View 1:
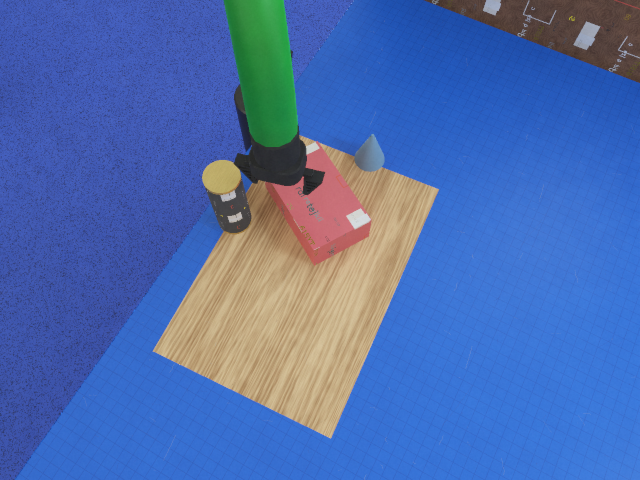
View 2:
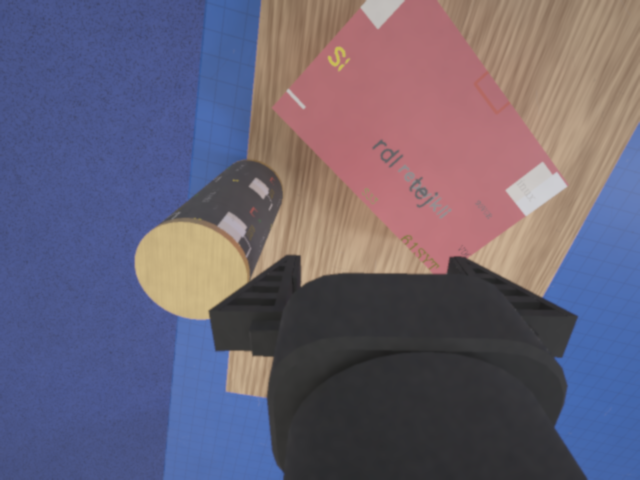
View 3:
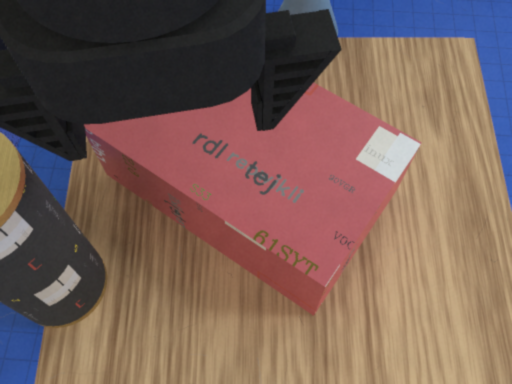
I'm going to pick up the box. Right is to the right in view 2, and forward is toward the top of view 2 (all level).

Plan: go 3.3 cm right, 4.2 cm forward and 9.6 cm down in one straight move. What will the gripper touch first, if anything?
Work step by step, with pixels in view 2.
Path of the gripper's tip: (373, 269) to (412, 139)
Height above the table: 13.7 cm to 4.1 cm
After 8.9 cm, a finger hits the box at (463, 147).
Answer: The box
